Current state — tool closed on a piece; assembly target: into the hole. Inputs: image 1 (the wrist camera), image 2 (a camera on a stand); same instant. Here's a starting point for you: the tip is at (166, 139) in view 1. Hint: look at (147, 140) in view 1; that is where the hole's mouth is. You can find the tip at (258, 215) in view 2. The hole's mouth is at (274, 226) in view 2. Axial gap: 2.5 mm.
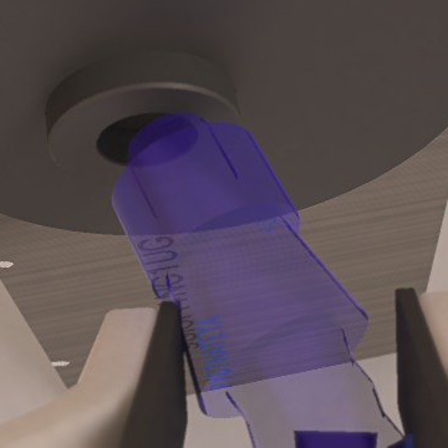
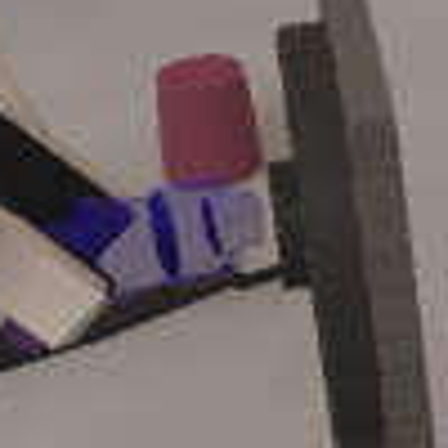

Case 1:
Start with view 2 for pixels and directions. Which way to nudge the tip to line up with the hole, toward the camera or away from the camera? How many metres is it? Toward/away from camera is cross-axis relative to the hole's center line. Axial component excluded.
away, 0.0037 m
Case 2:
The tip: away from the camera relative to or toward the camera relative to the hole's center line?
toward
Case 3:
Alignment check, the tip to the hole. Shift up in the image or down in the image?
down
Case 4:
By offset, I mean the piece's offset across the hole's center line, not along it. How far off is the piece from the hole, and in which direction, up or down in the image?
2.2 mm up
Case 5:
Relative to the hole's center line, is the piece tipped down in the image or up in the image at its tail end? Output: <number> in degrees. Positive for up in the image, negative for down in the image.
-4
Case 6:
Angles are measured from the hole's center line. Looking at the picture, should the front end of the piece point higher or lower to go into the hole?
lower
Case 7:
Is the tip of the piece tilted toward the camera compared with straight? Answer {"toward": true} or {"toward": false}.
{"toward": false}
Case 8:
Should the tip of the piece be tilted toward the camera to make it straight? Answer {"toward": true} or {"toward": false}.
{"toward": true}
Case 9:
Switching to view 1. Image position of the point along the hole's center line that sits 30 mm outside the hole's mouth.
(180, 388)
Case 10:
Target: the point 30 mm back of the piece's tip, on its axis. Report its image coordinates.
(284, 361)
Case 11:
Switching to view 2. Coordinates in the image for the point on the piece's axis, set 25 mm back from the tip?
(116, 248)
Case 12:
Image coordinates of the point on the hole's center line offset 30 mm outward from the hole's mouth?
(99, 252)
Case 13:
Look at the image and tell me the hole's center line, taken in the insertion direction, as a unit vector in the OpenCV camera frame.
[0.99, -0.14, 0.07]
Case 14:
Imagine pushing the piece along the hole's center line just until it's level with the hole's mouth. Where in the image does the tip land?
(272, 213)
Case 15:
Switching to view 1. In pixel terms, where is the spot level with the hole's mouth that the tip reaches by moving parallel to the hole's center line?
(163, 121)
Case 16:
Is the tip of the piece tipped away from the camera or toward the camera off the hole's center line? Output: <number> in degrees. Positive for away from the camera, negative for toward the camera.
4
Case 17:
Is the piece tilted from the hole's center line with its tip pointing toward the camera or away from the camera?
away
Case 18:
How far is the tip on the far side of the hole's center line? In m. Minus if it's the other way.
-0.0038
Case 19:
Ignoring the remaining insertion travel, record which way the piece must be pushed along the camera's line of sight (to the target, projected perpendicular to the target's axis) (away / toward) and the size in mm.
Away, 3.8 mm
